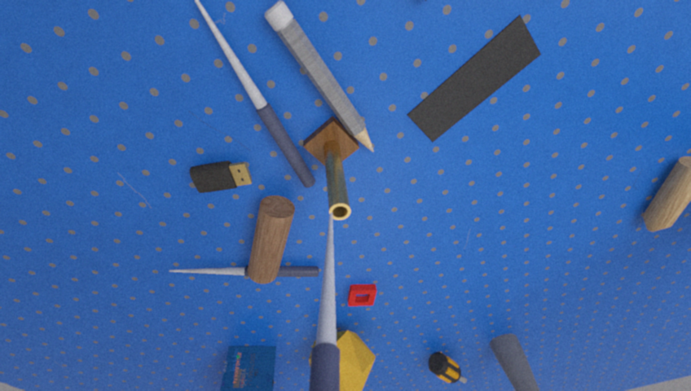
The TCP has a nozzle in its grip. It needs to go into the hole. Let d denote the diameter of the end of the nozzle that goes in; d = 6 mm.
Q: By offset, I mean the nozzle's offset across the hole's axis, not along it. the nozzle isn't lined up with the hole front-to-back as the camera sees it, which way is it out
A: forward, toward the camera

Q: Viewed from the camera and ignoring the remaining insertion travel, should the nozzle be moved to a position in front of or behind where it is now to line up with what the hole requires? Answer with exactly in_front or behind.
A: behind

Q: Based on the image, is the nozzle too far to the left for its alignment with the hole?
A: Yes

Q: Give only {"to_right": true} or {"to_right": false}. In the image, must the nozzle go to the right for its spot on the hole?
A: {"to_right": true}

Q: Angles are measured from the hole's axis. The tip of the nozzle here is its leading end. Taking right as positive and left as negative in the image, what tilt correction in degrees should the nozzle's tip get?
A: -5.6°

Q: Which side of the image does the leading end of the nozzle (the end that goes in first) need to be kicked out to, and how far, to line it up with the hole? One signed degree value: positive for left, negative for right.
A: 5.6°

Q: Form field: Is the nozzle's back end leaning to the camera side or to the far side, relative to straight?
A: The back end leans 4.8° to the far side.

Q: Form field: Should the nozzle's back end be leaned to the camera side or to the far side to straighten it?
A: The back end should be leaned 4.8° to the camera side.
